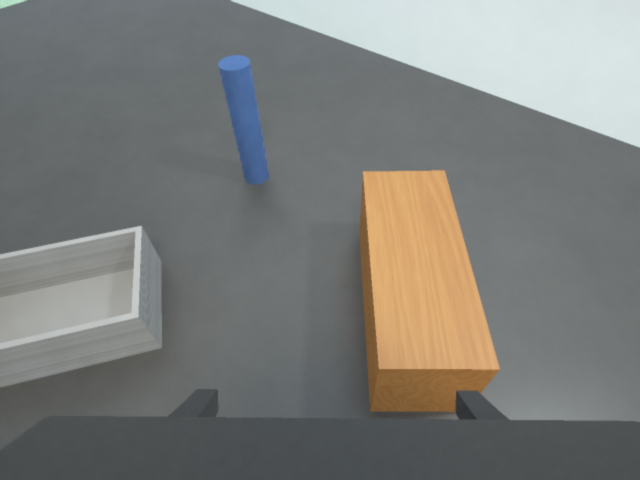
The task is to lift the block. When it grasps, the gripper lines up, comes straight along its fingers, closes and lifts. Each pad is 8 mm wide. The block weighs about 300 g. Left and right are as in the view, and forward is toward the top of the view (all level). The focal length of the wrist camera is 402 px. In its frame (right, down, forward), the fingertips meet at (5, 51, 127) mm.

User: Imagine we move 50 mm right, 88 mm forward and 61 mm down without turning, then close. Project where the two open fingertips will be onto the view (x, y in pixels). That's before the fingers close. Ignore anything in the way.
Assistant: (353, 278) and (486, 277)

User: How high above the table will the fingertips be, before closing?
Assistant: 57 mm

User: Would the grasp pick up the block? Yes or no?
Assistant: Yes

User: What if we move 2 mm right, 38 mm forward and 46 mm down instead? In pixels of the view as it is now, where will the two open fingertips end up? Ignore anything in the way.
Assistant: (257, 349) and (418, 349)

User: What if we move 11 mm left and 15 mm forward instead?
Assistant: (192, 356) and (412, 357)

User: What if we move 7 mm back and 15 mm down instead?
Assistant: (224, 434) and (449, 436)

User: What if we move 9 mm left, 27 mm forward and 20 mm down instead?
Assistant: (217, 346) and (406, 347)
